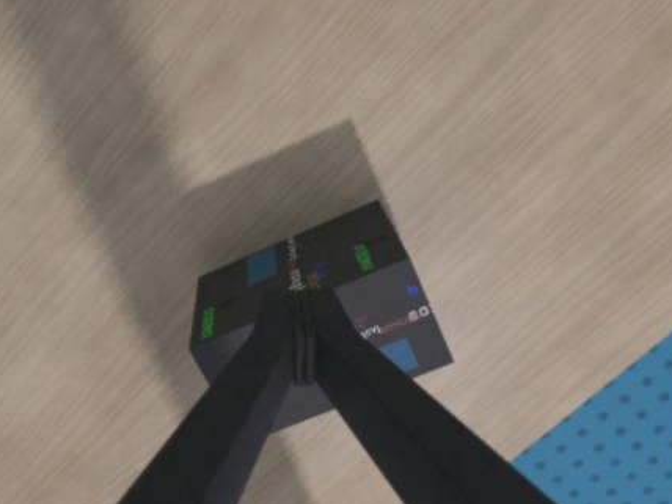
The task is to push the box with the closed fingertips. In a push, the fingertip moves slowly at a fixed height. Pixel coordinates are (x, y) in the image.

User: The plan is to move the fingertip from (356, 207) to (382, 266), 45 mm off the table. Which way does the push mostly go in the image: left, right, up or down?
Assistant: down

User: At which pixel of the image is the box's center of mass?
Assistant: (314, 315)

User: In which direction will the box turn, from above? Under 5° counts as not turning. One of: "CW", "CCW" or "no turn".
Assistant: CW
